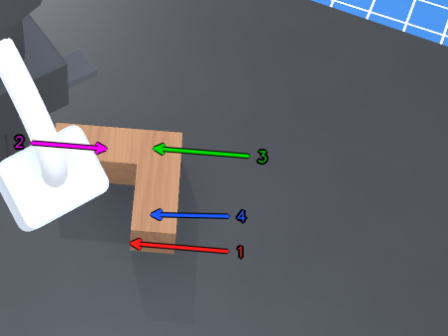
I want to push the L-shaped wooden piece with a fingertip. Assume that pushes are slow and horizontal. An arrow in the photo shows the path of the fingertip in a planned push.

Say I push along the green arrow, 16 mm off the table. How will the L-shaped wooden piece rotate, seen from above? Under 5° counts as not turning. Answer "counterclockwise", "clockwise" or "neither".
counterclockwise
